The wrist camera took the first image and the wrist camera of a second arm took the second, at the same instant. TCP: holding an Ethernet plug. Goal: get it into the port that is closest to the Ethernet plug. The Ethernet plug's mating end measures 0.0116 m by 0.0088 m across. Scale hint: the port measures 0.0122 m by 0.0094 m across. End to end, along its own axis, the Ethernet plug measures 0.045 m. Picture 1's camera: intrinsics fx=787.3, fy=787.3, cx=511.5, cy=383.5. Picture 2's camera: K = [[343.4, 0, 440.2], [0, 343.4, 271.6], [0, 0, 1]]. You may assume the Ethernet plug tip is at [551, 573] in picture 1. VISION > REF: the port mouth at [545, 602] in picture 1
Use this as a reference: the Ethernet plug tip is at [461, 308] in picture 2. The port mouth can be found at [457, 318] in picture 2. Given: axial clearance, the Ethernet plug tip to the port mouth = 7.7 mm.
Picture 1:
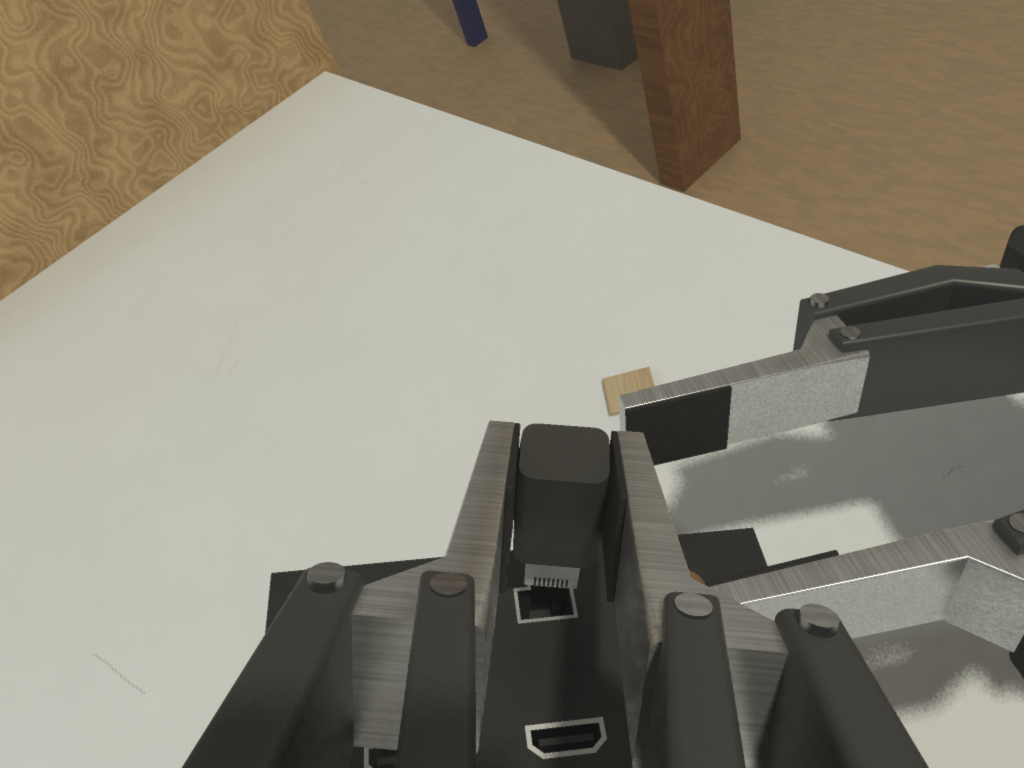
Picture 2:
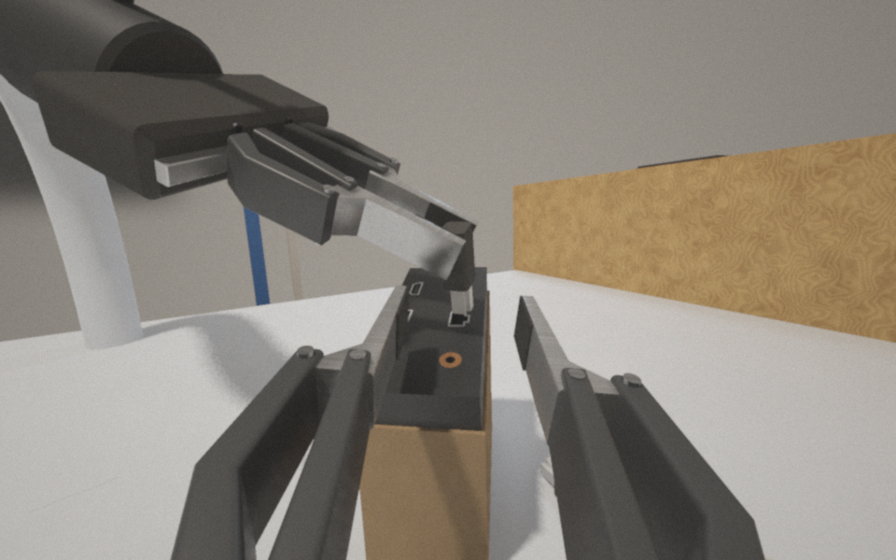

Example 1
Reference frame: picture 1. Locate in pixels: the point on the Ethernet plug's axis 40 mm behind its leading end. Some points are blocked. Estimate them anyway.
[562, 468]
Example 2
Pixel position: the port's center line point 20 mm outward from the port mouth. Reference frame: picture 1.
[549, 557]
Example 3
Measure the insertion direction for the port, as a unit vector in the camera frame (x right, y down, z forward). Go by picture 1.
[-0.02, 0.68, 0.74]
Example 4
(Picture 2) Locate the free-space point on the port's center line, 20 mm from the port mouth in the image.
[454, 286]
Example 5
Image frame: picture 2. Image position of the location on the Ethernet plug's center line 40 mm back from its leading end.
[456, 237]
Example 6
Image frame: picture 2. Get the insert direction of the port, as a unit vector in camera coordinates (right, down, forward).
[0.09, 0.89, 0.45]
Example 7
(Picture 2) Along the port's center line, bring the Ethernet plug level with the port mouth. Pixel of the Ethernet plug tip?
[462, 320]
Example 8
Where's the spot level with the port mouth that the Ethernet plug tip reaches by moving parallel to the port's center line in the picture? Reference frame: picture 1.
[549, 590]
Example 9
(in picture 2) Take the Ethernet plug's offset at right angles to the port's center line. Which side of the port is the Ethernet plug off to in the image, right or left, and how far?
Right, 3 mm
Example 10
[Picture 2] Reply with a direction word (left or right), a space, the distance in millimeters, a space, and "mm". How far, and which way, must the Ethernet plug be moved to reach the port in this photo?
left 3 mm
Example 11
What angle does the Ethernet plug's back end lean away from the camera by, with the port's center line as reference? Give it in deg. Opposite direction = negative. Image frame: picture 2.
0
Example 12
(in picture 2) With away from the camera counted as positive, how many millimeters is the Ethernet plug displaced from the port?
-2 mm
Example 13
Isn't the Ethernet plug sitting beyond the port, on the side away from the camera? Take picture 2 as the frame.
No
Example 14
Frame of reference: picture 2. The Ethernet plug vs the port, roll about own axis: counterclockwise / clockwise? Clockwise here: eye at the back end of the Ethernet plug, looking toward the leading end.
clockwise
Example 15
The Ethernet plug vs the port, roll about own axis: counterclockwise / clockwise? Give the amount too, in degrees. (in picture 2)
clockwise, 11 degrees
